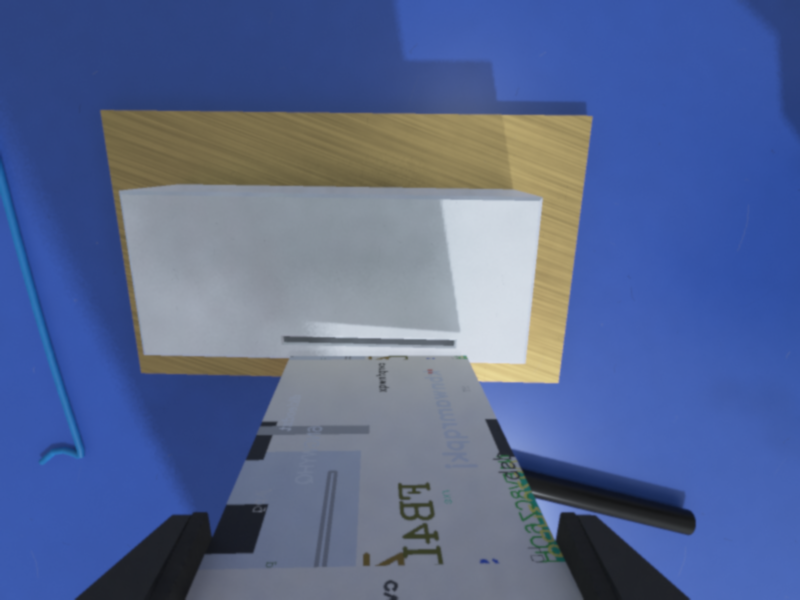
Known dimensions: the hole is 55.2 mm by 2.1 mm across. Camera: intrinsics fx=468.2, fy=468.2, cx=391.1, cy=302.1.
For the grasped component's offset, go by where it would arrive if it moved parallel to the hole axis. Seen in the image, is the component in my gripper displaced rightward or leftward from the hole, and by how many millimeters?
Rightward, 4.0 mm
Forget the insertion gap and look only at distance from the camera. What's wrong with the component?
Too far from the camera.
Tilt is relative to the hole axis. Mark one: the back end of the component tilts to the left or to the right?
right
